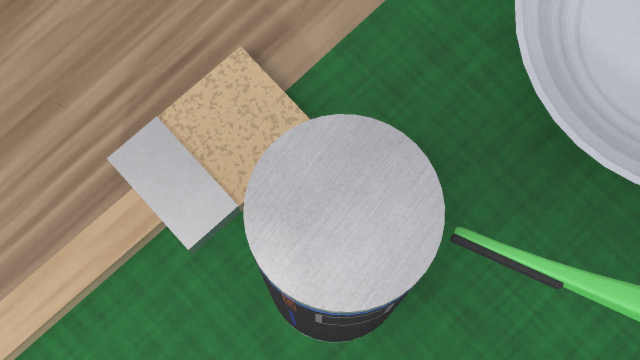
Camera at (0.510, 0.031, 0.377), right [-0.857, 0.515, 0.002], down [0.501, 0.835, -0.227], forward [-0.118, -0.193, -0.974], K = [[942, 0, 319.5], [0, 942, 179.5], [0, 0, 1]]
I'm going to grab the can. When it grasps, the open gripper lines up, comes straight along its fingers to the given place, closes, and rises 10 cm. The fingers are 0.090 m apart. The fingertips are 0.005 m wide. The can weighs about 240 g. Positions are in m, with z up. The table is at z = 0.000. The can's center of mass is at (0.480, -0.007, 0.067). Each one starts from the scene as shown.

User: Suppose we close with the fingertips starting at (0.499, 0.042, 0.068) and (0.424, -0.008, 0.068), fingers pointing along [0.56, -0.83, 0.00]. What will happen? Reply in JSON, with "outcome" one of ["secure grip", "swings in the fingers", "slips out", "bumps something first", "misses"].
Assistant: {"outcome": "misses"}

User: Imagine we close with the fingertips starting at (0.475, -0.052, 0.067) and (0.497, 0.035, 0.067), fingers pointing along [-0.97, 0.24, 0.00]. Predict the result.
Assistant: It's held firmly, and lifts cleanly.

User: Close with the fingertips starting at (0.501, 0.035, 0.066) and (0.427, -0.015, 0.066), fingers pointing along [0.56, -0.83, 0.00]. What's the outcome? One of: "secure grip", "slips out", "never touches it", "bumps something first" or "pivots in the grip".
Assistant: slips out

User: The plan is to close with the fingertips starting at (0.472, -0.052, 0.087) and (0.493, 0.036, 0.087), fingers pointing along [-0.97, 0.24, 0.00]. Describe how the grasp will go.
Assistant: It's held firmly, and lifts cleanly.

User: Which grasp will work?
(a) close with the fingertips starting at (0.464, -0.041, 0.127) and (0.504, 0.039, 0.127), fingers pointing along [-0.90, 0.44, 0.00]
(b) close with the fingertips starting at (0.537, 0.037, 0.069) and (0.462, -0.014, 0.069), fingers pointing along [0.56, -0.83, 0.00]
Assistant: (a)

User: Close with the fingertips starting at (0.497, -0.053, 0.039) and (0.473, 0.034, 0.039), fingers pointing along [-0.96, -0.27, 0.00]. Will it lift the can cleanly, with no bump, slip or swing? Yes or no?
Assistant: Yes

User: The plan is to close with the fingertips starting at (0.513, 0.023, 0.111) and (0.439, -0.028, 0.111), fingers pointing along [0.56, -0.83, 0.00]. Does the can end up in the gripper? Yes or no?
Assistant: Yes

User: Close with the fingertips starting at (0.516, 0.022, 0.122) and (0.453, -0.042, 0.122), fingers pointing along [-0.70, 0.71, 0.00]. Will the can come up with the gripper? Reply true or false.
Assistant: true
